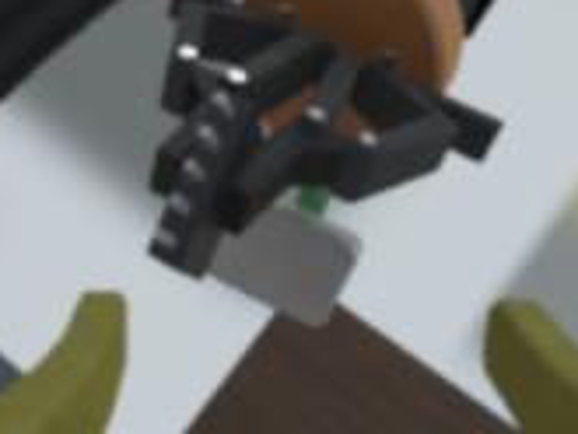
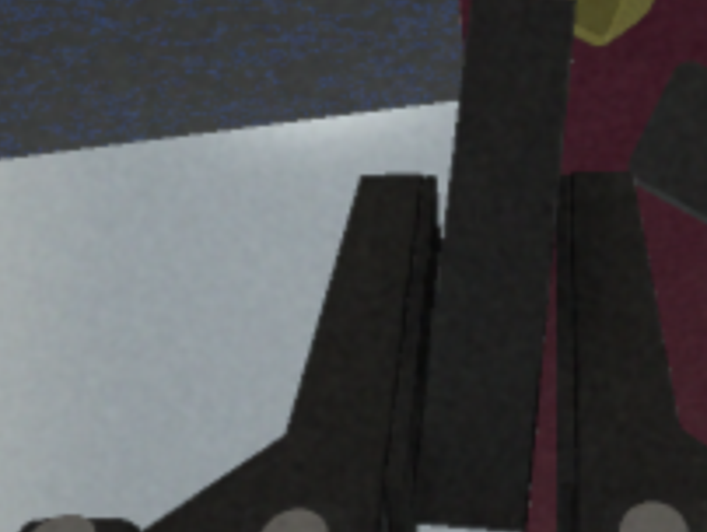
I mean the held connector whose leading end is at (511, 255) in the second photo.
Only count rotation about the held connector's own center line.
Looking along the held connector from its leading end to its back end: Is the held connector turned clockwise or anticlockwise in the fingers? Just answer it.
Anticlockwise
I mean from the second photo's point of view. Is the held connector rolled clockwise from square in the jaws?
Yes
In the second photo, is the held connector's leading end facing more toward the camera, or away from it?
Away
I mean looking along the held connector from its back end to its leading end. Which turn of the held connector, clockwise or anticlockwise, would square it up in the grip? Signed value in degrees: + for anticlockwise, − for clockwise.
6
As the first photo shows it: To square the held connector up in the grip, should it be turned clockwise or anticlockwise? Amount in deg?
Clockwise, 6°
